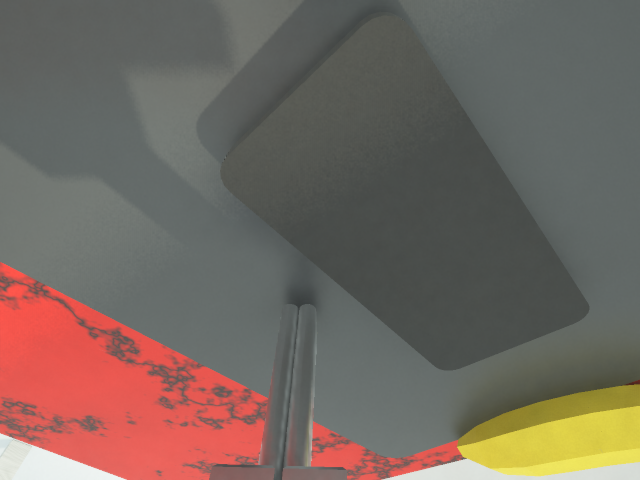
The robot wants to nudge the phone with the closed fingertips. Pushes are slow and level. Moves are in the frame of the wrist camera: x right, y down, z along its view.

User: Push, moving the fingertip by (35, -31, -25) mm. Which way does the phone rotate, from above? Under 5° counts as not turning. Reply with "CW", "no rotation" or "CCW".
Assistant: CW
